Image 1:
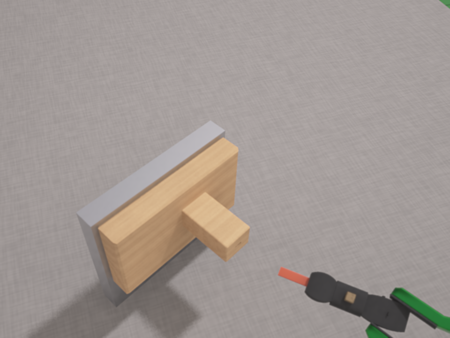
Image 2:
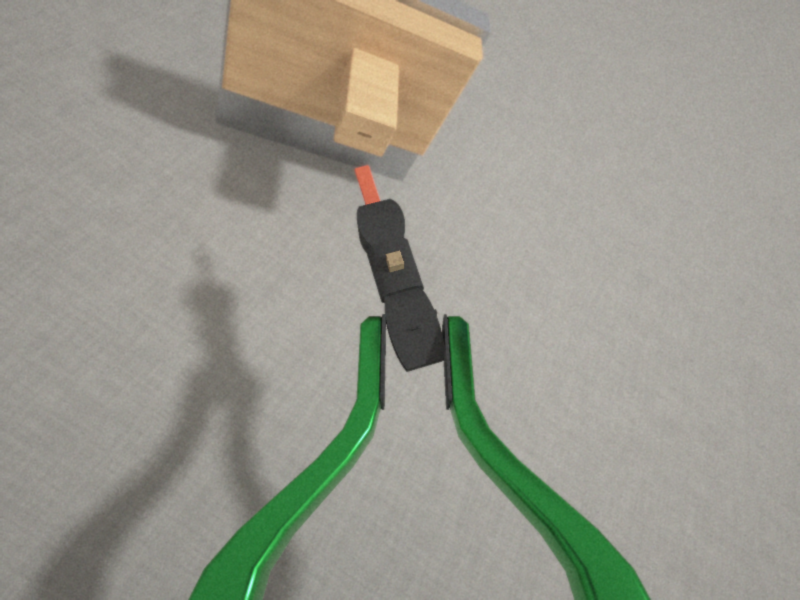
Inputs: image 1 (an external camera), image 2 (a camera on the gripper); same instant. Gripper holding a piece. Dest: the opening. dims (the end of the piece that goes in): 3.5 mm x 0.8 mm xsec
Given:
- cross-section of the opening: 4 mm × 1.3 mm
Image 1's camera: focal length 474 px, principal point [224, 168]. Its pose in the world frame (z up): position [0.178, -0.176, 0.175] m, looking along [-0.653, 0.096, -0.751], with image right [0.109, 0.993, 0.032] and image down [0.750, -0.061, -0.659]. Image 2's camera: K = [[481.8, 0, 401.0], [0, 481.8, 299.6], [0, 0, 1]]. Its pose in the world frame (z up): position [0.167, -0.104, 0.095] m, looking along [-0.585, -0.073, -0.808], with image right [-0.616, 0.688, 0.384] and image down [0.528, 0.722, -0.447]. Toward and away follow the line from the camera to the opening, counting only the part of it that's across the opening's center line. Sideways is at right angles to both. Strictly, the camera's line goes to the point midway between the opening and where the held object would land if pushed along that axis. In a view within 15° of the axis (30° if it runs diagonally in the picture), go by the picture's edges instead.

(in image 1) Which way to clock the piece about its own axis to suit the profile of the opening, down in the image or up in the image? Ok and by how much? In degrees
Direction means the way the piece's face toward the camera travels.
Up, 23°
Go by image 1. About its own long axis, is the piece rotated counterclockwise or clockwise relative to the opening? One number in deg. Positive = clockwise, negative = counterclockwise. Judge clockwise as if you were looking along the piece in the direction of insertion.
-23
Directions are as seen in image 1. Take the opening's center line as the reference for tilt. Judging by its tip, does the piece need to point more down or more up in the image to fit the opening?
up
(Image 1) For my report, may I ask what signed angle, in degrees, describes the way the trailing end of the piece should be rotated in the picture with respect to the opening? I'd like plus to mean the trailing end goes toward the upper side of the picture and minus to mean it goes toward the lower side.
-17°
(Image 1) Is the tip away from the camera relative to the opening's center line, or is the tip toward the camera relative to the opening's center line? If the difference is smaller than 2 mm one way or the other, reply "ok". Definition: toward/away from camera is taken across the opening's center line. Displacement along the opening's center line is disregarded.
Toward
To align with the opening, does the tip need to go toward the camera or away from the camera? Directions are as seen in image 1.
Away
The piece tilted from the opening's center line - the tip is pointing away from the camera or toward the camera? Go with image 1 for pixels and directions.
Toward
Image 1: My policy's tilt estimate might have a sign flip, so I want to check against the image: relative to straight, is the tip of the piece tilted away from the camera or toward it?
The tip is tilted toward the camera.
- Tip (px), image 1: [279, 270]
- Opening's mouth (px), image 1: [238, 244]
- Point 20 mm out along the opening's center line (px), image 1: [274, 274]
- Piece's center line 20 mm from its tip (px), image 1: [330, 291]
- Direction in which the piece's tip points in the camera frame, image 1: [-0.92, -0.33, 0.21]
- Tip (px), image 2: [361, 167]
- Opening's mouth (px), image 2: [364, 135]
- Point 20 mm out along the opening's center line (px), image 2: [359, 190]
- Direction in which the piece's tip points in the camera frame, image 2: [-0.29, -0.90, 0.32]
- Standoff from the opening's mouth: 23.0 mm
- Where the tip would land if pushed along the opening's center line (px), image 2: [367, 101]
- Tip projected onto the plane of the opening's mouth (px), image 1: [234, 235]
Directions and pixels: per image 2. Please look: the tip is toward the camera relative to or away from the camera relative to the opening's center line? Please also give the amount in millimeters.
Toward, 10.9 mm
